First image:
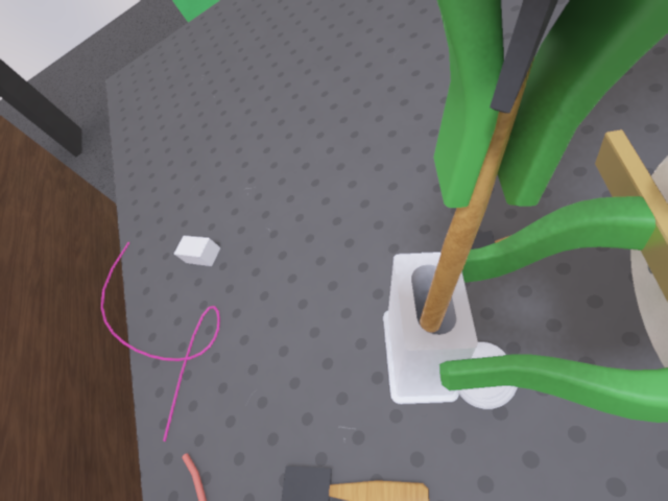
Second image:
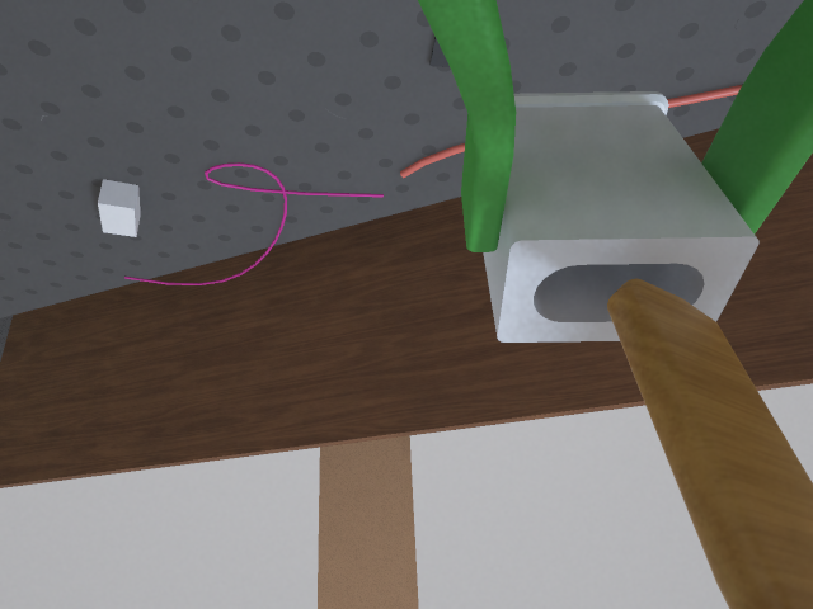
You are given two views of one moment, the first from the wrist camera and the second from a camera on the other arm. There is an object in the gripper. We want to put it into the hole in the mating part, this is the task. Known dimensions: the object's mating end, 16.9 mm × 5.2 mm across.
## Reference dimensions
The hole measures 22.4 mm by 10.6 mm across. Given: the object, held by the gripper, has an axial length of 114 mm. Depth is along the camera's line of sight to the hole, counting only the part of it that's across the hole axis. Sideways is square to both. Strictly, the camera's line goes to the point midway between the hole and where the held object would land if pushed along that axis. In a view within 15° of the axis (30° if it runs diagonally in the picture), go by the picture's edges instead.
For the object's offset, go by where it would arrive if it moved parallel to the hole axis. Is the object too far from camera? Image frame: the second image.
Yes

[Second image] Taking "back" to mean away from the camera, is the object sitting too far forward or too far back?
too far back

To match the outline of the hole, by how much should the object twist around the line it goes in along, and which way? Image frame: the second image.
Anticlockwise, 28°.

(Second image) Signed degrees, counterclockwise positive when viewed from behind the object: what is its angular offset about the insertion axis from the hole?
-28

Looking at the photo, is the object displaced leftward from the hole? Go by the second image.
No

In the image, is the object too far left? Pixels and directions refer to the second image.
No

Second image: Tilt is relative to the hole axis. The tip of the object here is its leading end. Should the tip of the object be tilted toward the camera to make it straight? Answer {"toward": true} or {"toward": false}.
{"toward": true}

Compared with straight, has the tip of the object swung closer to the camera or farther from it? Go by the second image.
farther

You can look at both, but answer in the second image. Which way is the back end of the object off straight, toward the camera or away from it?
Toward the camera, by 2°.

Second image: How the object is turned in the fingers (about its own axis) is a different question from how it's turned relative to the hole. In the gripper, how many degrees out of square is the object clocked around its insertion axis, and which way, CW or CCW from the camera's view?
28° CW
